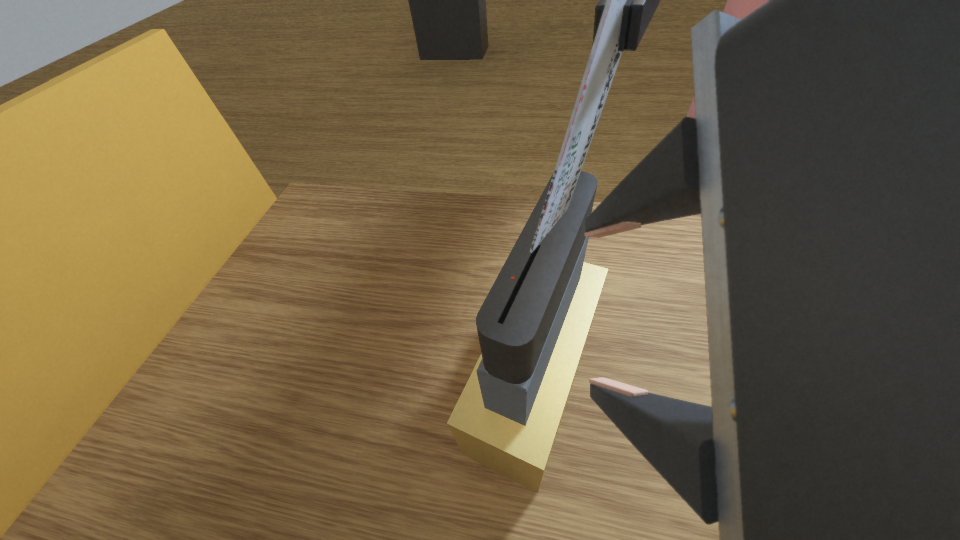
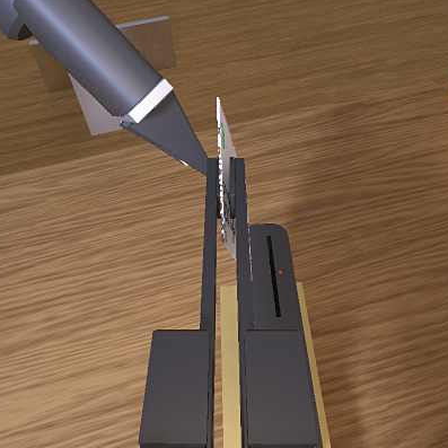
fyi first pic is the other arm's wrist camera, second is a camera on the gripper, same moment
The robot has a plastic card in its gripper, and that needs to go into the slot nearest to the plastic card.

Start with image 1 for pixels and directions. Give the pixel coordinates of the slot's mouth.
(520, 280)
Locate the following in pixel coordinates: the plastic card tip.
(551, 227)
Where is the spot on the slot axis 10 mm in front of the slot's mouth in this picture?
(520, 268)
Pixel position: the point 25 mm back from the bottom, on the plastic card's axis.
(570, 170)
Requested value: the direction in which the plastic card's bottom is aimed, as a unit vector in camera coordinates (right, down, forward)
[-0.18, 0.81, 0.55]
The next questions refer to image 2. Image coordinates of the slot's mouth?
(273, 272)
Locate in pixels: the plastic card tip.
(248, 228)
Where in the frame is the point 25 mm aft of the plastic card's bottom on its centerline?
(242, 215)
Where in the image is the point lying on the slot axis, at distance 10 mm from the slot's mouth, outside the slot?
(273, 263)
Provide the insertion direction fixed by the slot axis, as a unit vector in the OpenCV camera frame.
[0.07, 0.70, 0.71]
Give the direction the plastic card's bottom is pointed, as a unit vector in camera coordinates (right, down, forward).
[0.18, 0.37, 0.91]
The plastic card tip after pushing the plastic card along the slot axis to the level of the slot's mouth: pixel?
(250, 273)
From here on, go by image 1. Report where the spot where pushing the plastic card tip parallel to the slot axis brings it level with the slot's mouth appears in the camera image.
(545, 289)
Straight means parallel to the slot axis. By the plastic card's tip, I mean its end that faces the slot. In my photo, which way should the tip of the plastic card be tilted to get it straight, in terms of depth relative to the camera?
Away from the camera
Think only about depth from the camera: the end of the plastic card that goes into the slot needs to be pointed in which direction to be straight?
Away from the camera
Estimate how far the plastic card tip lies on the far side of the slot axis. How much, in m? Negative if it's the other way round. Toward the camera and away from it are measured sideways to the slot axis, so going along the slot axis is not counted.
-0.005
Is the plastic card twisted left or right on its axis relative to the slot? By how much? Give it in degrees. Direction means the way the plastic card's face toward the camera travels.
2° left
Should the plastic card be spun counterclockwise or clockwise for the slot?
Counterclockwise
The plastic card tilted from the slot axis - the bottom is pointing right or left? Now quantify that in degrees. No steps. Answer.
13° left
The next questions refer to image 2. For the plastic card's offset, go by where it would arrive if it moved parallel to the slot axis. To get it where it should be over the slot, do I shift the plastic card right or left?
right
